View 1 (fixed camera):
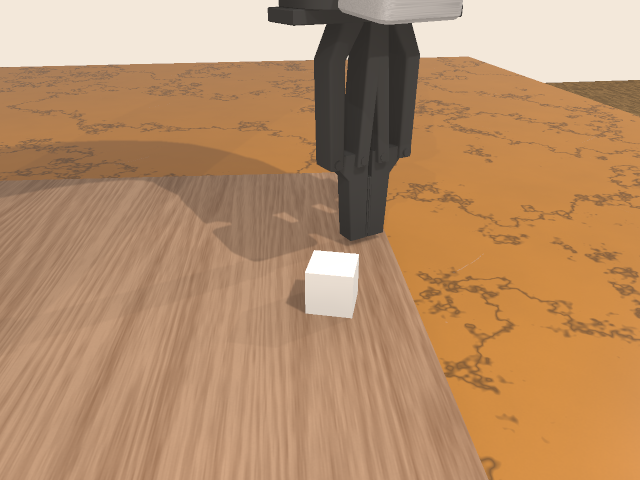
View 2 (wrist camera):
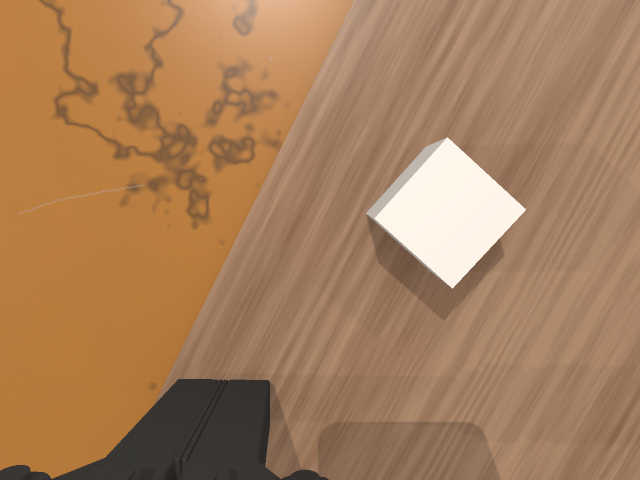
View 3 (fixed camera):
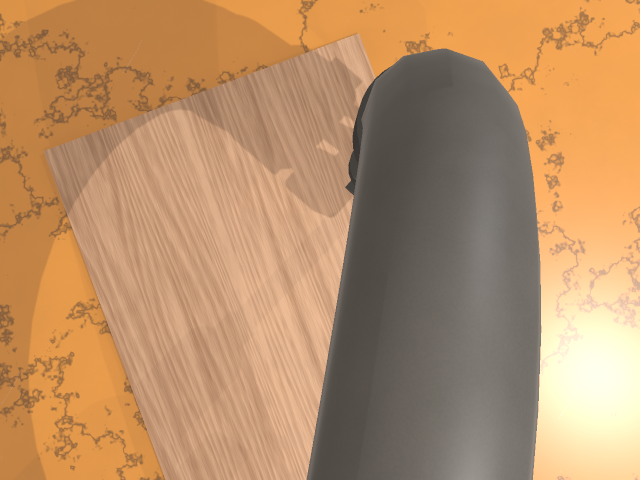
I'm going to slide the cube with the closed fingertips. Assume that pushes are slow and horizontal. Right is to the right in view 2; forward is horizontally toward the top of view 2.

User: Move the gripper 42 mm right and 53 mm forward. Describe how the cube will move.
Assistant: It slides, and turns clockwise by about 50° (seen from above).

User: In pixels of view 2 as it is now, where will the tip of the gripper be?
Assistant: [407, 175]
